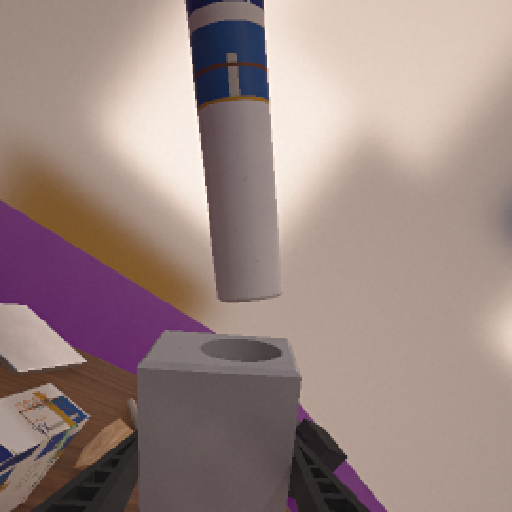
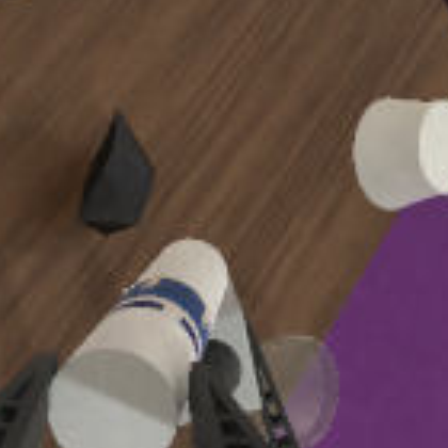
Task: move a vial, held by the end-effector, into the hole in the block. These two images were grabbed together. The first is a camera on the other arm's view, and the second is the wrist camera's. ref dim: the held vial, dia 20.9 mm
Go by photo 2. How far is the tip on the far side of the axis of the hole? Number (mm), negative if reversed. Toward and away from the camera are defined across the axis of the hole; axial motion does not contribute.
-33

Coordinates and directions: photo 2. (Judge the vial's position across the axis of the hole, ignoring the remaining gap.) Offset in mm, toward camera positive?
33 mm

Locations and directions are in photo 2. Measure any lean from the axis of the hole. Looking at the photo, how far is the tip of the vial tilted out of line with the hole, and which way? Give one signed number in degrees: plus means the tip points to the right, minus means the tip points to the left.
9°

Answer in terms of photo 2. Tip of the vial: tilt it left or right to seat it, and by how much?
Left by 9°

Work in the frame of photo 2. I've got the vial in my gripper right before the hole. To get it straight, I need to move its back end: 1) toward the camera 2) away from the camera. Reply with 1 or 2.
2
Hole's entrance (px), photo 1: (241, 349)
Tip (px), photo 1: (250, 297)
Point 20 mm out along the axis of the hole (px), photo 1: (246, 271)
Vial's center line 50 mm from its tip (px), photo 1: (234, 122)
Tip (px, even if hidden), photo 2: (190, 275)
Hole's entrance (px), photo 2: (206, 371)
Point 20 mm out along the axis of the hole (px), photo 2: (211, 396)
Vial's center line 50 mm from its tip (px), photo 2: (164, 320)
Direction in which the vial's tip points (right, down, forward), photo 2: [0.15, -0.26, 0.95]
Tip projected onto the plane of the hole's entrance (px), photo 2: (189, 268)
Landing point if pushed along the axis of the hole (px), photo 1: (248, 323)

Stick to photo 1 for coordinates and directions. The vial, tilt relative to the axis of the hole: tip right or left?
Right

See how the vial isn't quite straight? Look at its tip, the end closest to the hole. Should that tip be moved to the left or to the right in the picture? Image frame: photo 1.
Left

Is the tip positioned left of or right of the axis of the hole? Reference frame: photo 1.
Right
